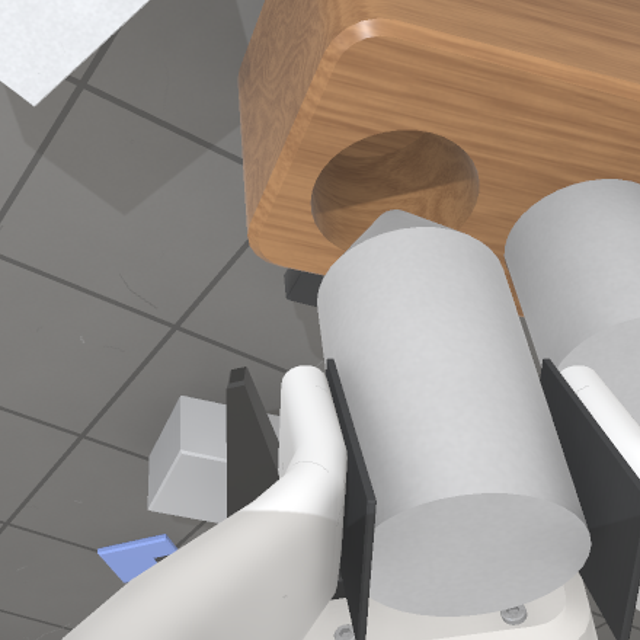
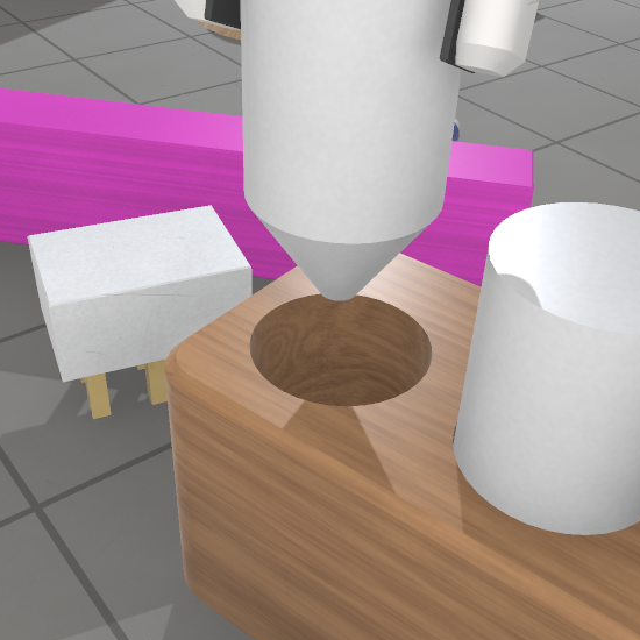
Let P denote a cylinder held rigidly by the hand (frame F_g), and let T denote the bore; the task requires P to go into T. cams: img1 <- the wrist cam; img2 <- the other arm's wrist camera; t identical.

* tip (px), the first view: [393, 222]
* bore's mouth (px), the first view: [394, 198]
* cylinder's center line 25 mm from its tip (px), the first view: [422, 352]
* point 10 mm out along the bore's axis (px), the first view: [404, 242]
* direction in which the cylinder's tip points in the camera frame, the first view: [0.00, -0.69, 0.73]
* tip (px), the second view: [338, 290]
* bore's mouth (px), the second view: [341, 345]
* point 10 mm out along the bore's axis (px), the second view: [344, 285]
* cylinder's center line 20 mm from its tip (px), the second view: [346, 155]
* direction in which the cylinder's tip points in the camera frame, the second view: [-0.04, 0.79, 0.61]
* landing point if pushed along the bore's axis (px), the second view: [335, 335]
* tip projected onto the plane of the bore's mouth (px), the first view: [386, 189]
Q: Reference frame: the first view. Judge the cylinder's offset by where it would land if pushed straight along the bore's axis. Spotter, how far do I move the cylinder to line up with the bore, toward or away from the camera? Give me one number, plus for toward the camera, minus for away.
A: -2 mm
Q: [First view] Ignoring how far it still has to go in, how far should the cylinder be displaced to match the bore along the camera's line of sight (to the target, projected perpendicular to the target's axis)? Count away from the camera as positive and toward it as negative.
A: +2 mm
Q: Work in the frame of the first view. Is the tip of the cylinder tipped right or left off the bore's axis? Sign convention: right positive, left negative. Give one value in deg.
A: 0
